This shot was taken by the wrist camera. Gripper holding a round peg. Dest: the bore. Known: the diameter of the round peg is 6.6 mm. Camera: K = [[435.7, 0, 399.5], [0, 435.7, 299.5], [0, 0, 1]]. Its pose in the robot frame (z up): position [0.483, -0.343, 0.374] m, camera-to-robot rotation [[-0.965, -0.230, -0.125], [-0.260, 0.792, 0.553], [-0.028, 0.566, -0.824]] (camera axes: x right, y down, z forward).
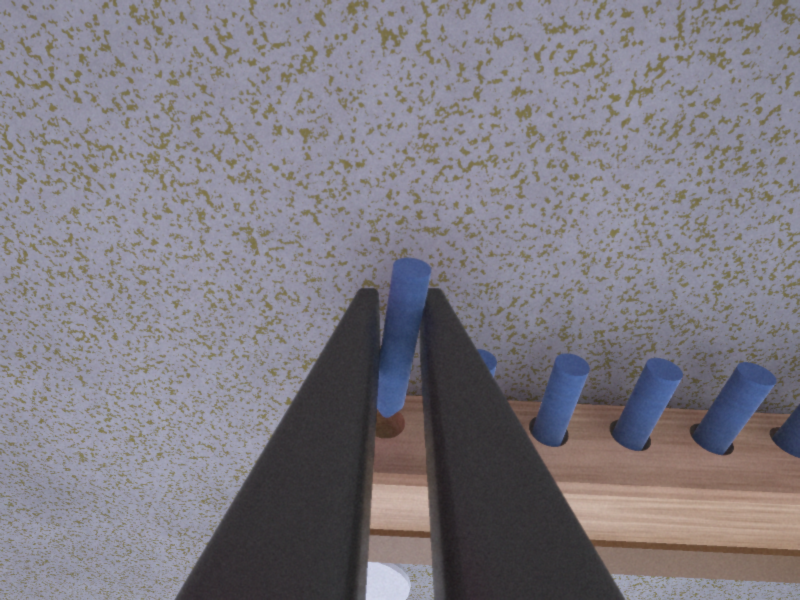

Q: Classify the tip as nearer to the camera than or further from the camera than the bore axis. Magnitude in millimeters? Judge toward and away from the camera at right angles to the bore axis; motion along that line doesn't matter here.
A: 1.2 mm nearer

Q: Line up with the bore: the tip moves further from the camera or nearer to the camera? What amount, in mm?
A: 1.2 mm further

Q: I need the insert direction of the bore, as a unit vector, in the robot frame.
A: [-0.22, 0.98, 0.00]

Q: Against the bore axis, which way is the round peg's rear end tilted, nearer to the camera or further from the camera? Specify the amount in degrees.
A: 0°

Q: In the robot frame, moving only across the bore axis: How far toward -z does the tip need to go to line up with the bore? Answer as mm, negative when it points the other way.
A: +1.2

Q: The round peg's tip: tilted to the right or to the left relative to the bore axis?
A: Left

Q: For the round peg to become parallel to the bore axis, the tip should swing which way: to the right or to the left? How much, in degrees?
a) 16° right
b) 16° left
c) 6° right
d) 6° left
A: c

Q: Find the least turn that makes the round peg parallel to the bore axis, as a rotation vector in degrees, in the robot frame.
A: [0, 0, 6]

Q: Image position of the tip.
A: (386, 413)

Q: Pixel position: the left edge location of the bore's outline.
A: (366, 422)

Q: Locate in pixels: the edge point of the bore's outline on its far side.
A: (386, 407)

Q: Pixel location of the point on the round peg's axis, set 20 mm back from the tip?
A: (398, 343)

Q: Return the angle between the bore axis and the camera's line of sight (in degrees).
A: 40

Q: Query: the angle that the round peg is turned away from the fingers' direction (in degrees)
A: 90

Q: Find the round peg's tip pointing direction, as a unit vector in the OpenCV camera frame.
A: [-0.14, 0.82, 0.56]

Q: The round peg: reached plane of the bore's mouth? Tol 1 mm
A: No

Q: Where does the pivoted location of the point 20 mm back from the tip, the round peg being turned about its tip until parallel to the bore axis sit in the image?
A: (388, 342)

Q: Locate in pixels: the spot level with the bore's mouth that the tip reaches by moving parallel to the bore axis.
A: (386, 427)

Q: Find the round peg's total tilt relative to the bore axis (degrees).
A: 6
